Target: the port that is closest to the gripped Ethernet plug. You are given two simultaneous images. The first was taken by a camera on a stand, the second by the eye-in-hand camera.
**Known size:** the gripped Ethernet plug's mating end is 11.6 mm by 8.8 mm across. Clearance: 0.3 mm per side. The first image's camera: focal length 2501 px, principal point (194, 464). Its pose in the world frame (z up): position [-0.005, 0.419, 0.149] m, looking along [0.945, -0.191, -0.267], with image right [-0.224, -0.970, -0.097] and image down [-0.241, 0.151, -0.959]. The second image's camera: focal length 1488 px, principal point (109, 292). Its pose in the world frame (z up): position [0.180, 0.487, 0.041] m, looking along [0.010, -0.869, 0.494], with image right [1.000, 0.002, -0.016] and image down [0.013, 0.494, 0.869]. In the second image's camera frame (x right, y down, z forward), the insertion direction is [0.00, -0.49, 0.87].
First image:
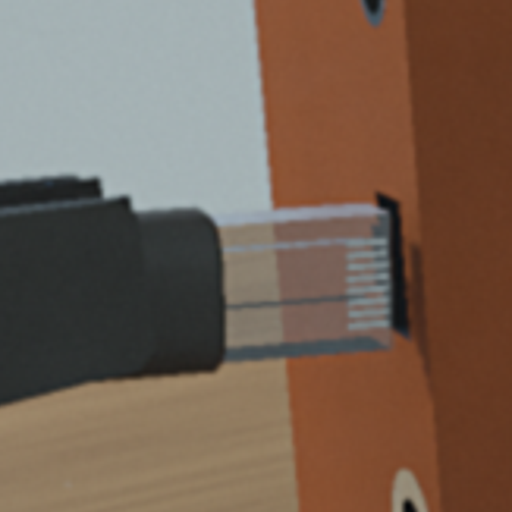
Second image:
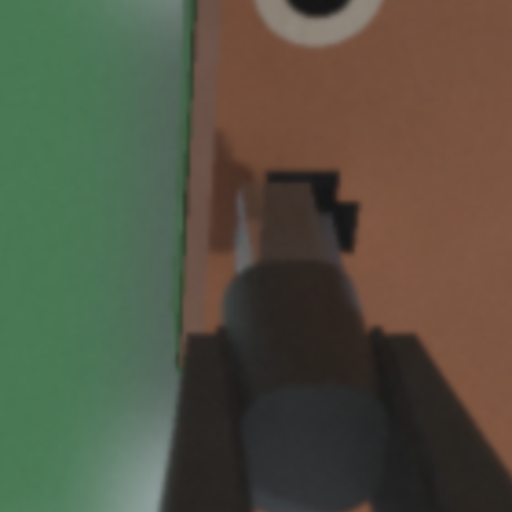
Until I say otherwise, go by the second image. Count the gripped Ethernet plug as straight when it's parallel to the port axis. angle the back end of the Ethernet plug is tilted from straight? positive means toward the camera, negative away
-4°
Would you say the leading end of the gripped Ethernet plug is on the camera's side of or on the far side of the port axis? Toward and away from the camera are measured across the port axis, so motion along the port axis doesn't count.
camera's side
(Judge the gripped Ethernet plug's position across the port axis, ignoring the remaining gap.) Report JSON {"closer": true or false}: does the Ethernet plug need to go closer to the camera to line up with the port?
{"closer": false}
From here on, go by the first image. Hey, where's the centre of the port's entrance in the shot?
(392, 265)
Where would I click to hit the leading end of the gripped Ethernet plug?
(381, 275)
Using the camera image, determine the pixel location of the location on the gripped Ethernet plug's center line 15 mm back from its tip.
(210, 288)
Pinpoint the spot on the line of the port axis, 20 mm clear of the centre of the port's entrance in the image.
(168, 297)
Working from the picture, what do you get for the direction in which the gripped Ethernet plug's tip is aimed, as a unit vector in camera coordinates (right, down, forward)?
[0.98, -0.09, 0.20]
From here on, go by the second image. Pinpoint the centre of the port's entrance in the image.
(298, 227)
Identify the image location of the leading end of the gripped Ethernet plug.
(270, 234)
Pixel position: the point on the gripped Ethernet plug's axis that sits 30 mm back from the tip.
(307, 429)
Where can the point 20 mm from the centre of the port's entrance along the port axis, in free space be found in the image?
(324, 333)
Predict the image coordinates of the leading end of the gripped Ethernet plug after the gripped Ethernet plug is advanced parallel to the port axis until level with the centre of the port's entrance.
(268, 225)
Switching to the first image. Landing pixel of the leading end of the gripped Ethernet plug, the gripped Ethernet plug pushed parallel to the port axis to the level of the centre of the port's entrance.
(403, 272)
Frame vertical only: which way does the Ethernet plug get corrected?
Toward the top
